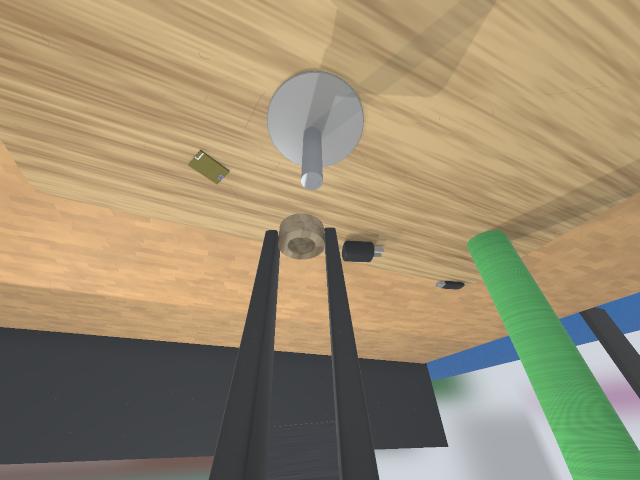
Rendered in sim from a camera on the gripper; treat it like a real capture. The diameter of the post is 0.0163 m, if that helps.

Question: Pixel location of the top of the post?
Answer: (312, 181)
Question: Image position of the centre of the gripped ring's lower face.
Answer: (301, 228)
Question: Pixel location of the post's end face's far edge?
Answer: (311, 190)
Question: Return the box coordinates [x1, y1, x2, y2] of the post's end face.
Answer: [301, 172, 322, 189]
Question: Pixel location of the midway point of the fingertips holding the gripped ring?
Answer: (301, 236)
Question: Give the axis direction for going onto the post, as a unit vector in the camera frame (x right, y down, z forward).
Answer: [-0.02, -0.78, 0.63]
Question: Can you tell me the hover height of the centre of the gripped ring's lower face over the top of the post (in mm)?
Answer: 45
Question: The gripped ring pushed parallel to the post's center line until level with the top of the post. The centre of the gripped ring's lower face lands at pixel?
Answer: (303, 184)
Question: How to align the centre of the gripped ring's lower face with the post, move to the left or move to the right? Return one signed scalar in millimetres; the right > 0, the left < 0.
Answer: 6
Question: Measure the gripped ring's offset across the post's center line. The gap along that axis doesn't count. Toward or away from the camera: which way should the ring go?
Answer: Toward the camera
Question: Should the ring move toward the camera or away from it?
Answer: toward
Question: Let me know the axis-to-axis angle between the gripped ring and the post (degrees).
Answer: 2
